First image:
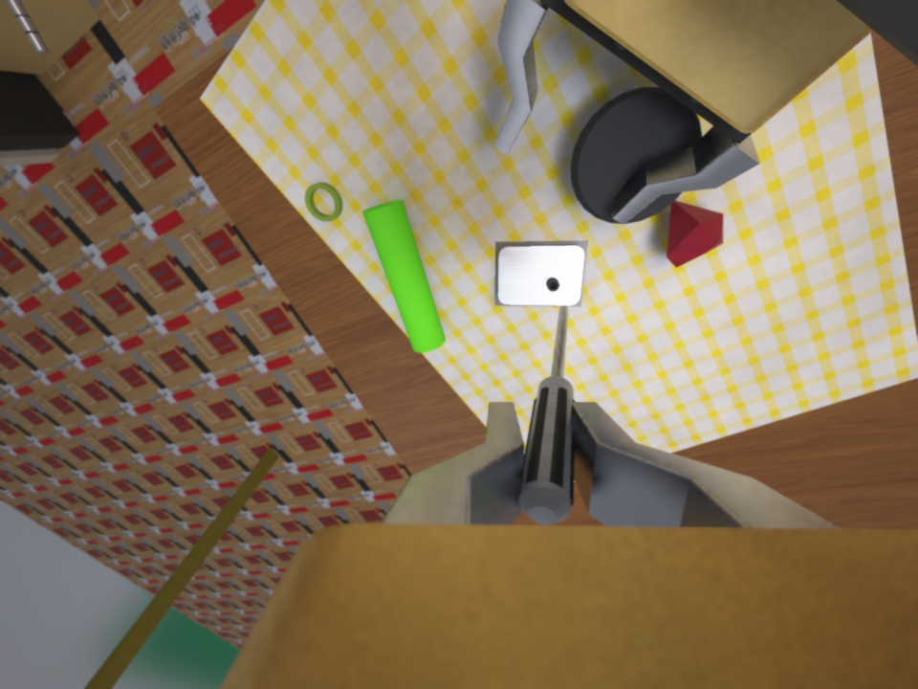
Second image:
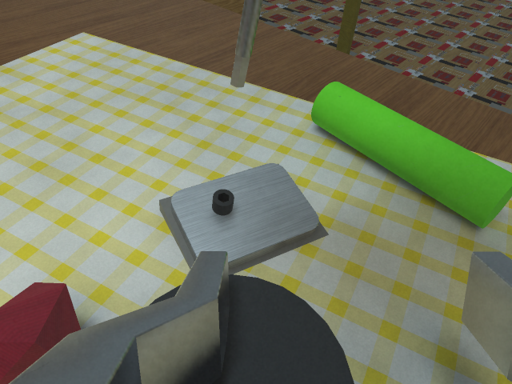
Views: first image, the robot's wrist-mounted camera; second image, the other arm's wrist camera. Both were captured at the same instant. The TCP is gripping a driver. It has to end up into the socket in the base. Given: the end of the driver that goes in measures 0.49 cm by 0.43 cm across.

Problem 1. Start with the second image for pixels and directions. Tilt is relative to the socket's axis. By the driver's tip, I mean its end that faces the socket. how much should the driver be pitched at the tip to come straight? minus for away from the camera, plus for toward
-10°
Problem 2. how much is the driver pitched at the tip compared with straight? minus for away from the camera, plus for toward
+10°
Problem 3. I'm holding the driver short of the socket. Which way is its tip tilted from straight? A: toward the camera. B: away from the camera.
A
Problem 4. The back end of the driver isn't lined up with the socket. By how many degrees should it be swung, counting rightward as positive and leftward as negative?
-4°
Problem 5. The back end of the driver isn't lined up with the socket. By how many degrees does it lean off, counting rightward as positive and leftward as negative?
+4°
